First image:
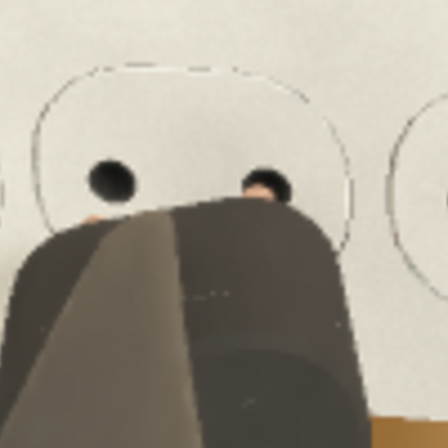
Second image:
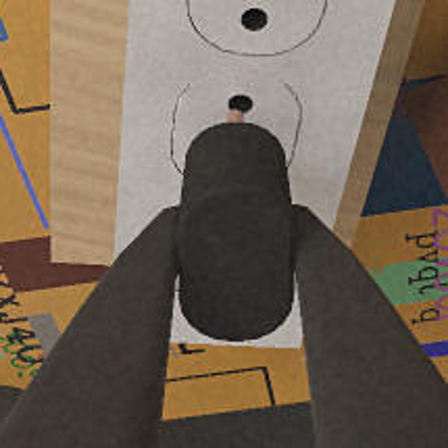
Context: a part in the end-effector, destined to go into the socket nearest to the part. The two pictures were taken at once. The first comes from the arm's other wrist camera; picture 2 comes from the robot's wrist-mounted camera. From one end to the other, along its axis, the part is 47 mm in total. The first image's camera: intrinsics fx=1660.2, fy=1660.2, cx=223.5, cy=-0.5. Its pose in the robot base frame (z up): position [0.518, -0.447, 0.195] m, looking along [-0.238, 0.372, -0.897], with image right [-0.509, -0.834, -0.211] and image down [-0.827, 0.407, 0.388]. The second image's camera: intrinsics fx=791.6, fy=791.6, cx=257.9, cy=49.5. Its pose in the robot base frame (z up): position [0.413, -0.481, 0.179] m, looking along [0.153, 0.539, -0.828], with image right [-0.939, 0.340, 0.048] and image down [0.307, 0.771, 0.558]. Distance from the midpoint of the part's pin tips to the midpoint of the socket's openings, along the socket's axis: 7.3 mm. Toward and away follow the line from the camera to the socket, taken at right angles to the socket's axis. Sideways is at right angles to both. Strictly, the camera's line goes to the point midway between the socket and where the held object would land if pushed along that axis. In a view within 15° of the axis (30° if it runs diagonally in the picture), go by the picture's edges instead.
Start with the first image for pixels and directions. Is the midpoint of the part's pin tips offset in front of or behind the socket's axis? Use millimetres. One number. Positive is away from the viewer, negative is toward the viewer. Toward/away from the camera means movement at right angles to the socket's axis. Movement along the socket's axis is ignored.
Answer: -0.3
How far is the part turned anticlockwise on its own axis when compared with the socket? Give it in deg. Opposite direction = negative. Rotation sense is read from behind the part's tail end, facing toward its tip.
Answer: 7
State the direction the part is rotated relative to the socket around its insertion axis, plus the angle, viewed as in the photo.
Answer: counterclockwise, 7°
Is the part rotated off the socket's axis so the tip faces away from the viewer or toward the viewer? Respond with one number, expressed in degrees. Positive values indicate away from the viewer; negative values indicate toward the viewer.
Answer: 9
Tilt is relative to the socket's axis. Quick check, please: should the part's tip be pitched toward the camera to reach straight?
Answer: Yes
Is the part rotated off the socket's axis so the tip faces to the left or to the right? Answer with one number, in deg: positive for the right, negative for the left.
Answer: -11
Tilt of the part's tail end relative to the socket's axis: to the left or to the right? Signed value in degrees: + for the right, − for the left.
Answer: 11
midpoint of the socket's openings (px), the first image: (188, 186)
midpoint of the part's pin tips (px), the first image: (176, 215)
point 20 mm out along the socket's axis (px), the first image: (146, 276)
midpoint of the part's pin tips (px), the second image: (235, 152)
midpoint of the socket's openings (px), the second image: (235, 134)
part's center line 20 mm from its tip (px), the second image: (235, 194)
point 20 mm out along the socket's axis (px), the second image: (237, 190)
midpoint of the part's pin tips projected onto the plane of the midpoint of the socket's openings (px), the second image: (234, 133)
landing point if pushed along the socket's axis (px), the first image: (190, 185)
